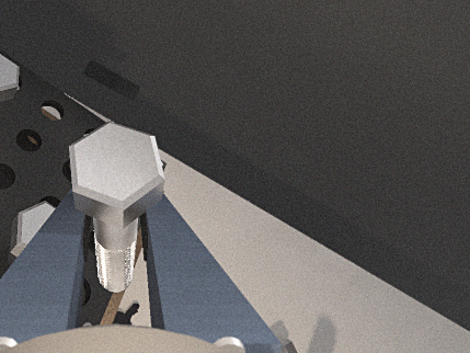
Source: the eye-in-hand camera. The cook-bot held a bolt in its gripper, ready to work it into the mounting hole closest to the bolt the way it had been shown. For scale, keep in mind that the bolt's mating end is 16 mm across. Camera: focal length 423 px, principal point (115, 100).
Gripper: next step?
Swing the bolt's rear end 25° to the right, pivoting on its tip. Move the bolt 3 mm to the left and 2 mm toward the top of the picture. Then slide it straight in.
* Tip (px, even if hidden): (115, 275)
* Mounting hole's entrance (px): (76, 290)
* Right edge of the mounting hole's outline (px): (90, 292)
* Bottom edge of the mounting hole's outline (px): (75, 307)
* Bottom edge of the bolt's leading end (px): (115, 291)
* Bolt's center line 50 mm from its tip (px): (115, 231)
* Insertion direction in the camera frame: [-0.42, 0.56, 0.71]
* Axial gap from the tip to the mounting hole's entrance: 41 mm
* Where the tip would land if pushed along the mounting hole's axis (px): (82, 296)
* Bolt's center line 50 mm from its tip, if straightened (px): (171, 239)
